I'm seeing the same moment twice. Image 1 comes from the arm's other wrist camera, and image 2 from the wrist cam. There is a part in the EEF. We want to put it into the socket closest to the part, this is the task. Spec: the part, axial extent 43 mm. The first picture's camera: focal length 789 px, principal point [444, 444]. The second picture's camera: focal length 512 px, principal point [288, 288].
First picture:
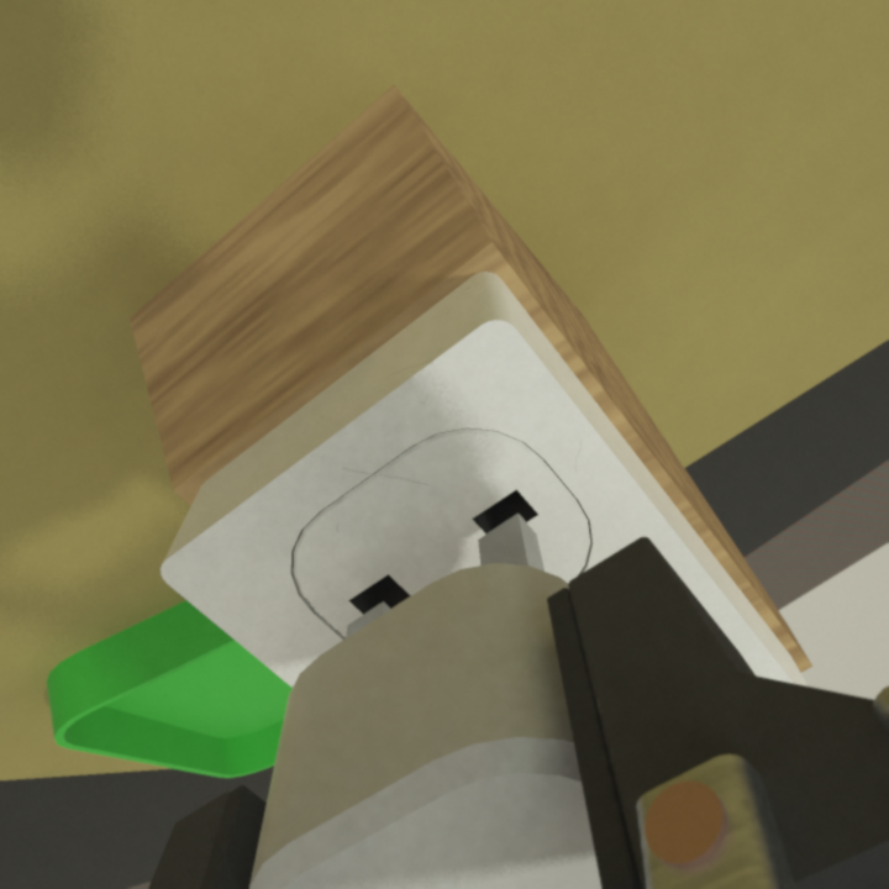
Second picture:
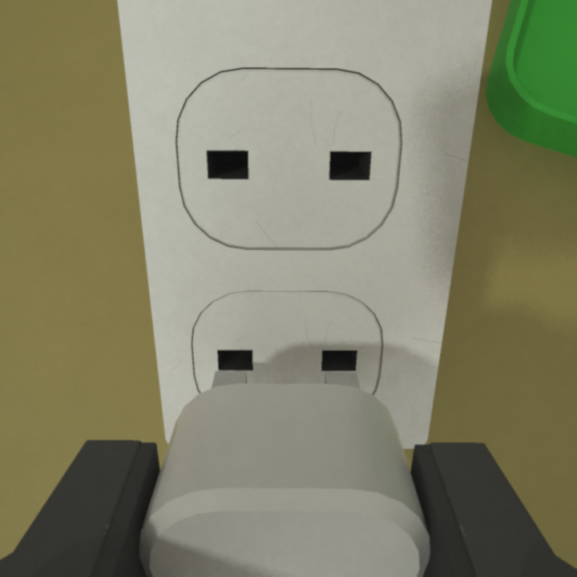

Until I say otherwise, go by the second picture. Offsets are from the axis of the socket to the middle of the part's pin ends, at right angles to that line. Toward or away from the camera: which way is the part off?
Away from the camera
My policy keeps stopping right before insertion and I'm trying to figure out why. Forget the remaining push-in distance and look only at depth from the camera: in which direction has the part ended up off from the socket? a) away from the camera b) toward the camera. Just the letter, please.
a
